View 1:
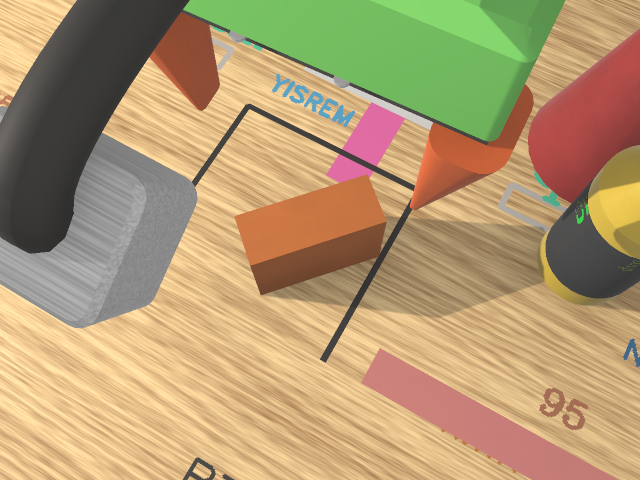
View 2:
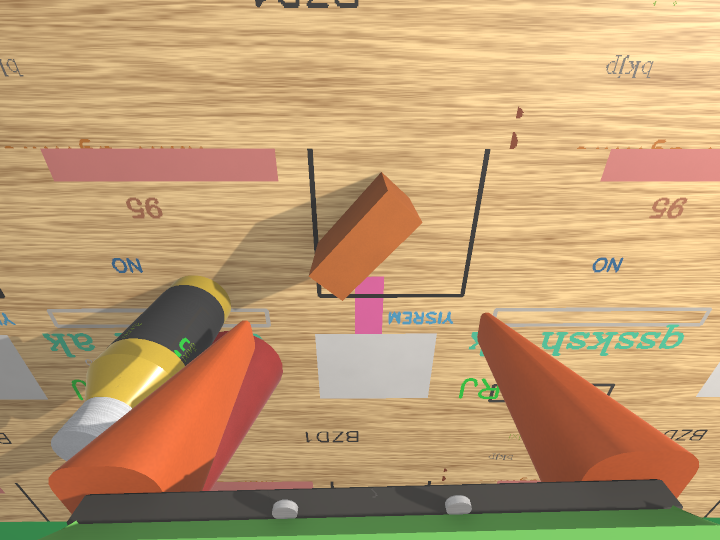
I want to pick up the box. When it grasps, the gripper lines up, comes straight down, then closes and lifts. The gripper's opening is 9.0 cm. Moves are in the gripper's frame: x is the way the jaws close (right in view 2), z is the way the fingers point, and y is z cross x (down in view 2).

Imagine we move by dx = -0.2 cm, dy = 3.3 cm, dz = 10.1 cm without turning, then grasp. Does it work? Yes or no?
No

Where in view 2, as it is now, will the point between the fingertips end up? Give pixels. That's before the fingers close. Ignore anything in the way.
(360, 279)

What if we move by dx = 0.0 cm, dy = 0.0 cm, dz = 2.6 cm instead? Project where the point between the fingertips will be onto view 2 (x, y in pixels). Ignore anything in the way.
(364, 295)

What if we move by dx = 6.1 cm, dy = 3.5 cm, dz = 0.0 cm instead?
(503, 387)

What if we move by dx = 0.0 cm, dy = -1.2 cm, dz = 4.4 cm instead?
(362, 255)

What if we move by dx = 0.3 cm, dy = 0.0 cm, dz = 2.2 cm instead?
(370, 299)

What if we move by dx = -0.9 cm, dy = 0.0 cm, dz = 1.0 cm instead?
(343, 315)

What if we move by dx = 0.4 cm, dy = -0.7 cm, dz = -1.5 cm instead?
(376, 339)

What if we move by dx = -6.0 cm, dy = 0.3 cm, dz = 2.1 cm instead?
(236, 311)
